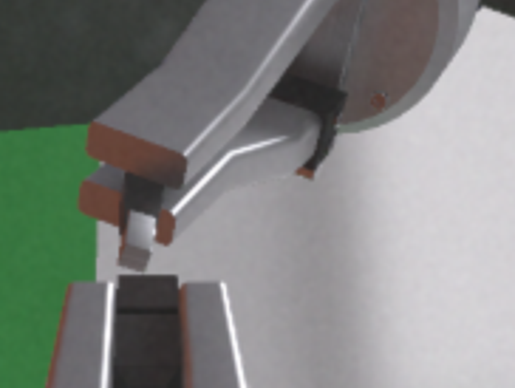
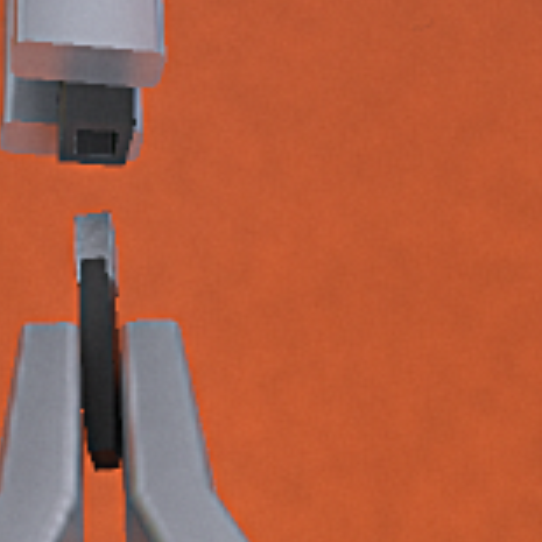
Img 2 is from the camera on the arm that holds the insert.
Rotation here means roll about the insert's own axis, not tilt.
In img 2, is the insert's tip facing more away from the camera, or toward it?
Away
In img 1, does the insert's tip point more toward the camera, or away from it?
Toward
